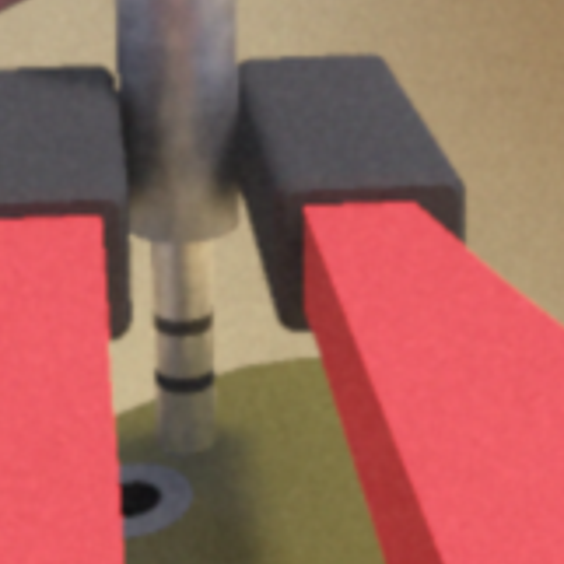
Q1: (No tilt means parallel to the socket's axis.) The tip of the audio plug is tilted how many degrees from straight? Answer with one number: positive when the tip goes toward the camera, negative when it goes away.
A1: +2°

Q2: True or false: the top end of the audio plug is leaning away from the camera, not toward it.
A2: True

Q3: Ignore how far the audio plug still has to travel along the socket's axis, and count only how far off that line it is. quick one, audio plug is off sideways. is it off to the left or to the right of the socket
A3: to the right

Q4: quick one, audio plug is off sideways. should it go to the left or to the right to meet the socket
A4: to the left

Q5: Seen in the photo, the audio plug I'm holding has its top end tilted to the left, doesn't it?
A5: No

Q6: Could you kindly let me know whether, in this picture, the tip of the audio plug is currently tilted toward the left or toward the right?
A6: The tip is tilted toward the left.

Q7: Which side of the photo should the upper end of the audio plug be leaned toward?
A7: The left.
